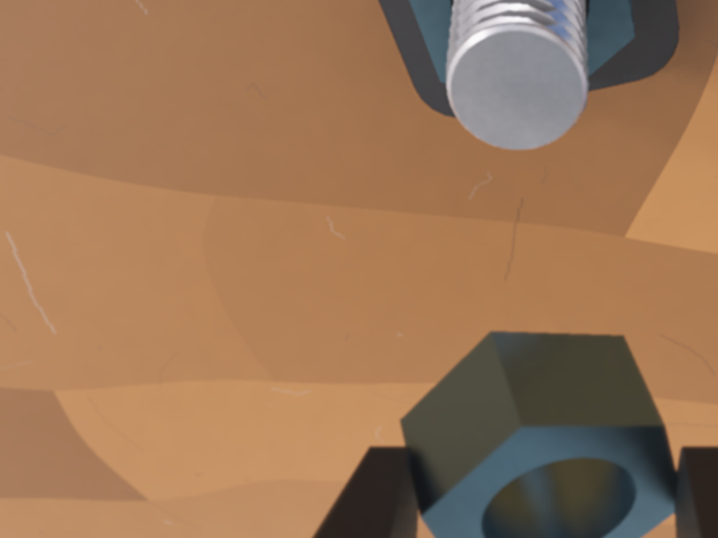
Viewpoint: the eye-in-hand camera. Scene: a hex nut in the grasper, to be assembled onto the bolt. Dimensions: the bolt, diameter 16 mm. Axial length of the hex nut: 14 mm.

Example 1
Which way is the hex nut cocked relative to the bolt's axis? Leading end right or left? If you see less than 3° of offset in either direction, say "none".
left
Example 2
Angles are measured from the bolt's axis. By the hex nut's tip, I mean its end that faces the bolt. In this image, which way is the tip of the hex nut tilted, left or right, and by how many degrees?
Left, 14.6 degrees
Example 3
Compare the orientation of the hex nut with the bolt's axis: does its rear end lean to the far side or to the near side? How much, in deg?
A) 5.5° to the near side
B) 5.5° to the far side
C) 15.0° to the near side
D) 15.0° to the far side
A
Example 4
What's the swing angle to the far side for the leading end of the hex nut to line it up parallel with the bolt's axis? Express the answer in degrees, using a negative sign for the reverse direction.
-5.5
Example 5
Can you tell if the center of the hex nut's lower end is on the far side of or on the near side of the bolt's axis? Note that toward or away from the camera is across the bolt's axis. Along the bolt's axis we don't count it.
far side
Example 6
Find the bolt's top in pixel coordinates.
(516, 93)
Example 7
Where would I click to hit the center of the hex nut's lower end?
(528, 417)
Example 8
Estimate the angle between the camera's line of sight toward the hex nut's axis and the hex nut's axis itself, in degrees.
49.1°
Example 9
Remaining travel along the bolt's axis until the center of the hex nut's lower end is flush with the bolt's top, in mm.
27.3 mm
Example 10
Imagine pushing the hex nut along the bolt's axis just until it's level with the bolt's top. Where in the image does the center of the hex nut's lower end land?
(531, 250)
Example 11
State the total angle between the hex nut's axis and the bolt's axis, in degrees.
15.6°
